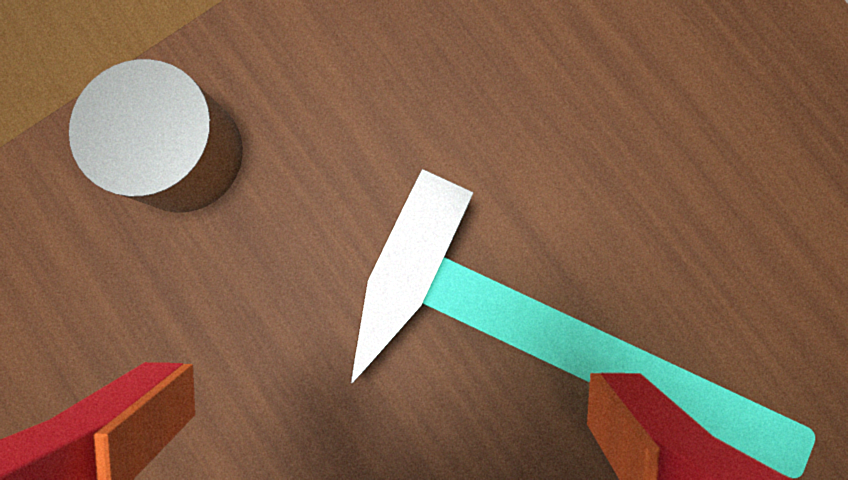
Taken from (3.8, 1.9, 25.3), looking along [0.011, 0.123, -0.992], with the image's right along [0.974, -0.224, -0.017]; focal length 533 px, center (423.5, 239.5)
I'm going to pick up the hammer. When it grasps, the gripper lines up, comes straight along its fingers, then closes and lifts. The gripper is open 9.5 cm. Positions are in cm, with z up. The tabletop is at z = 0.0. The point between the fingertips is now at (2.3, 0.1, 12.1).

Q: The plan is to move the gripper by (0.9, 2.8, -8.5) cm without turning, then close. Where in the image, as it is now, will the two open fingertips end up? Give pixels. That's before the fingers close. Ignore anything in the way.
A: (298, 283) and (531, 287)

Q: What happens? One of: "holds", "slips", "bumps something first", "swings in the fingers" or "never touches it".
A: never touches it
